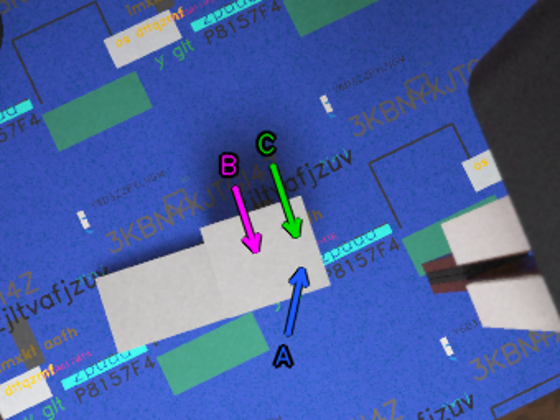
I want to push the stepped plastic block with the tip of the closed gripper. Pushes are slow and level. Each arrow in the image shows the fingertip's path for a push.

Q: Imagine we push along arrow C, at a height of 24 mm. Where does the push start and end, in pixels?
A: From [273, 166] to [295, 235]

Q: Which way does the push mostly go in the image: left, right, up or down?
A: down

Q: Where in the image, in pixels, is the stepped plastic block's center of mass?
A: [244, 268]

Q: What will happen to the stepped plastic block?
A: It slides, and turns clockwise by about 20° (seen from above).
